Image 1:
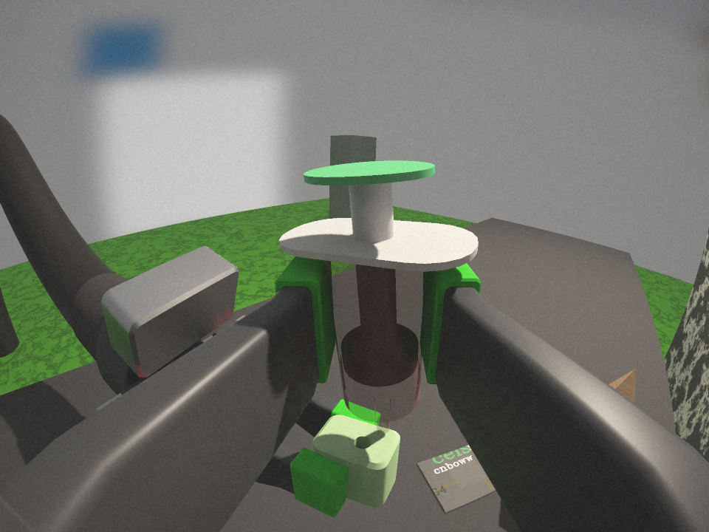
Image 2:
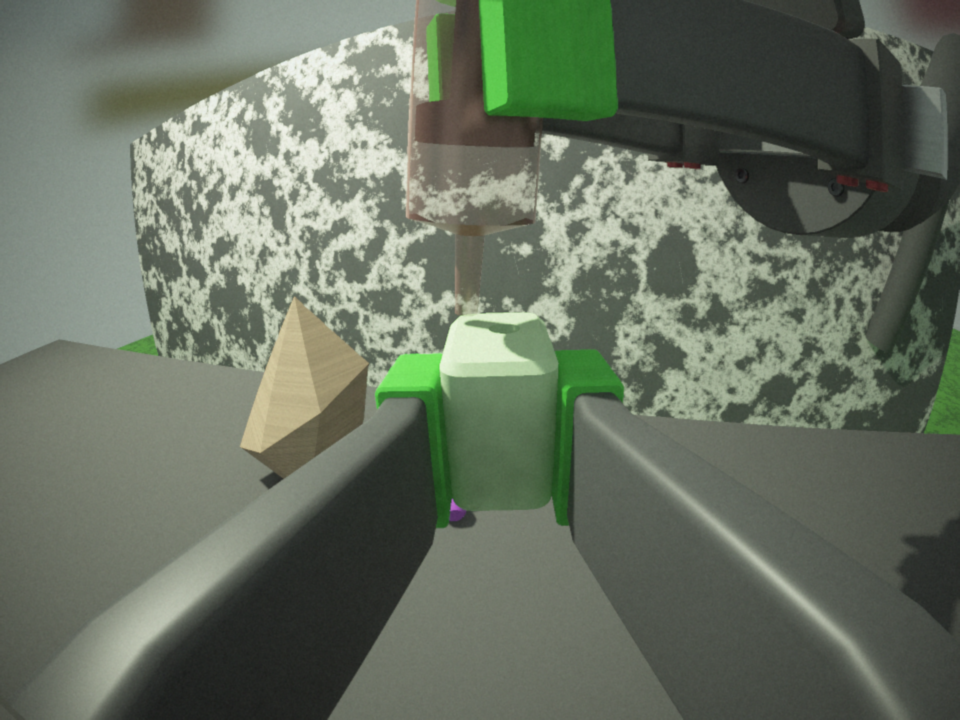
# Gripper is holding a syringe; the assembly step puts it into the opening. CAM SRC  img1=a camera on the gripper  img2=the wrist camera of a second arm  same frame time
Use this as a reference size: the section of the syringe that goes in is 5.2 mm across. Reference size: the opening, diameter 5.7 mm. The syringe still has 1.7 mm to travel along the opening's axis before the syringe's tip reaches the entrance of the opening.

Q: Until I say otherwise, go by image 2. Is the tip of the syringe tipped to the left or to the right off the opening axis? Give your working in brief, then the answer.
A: Tip at (466, 312)
50 mm back along its center line: (480, 40)
If it were straight, that would be at (453, 42)
The difference has a component of 27.2 px to the right
At about 5.86 px/mm, that's 27.2 / 5.86 = 4.6 mm
Its rear end leans asin(4.6 / 50) = 5° that way, so its tip points to the left
So: Left
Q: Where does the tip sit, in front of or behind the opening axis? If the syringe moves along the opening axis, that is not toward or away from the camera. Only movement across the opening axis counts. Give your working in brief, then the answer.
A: Image 2: tip at (466, 312), opening at (504, 328)
Image 1: tip at (383, 428), opening at (362, 442)
Let g be the gap along the axis, d the offset away from image 2's camera, and s the offset to the right in image 2
s ≈ -6.7 mm
In image 2 it looks 3.1 mm out along the axis: 0.94 g + 0.33 d + 0.02 s = 3.1
In image 1 it looks 6.8 mm across the axis (right is positive): 0.92 d - 0.39 s = 6.8
Solving: g = 1.8 mm, d = 4.6 mm
So: Behind
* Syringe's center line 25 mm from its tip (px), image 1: (381, 376)
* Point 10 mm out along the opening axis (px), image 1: (362, 422)
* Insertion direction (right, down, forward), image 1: [0.02, 0.94, 0.33]
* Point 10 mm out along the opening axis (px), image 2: (502, 273)
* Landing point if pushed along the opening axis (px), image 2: (467, 321)
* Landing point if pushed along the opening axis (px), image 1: (383, 432)
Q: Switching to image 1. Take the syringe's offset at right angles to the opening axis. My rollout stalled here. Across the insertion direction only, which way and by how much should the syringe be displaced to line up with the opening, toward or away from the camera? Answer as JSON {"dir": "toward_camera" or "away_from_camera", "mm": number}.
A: {"dir": "toward_camera", "mm": 4.7}
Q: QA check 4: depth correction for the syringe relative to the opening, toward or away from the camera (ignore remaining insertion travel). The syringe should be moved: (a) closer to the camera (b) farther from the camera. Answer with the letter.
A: a
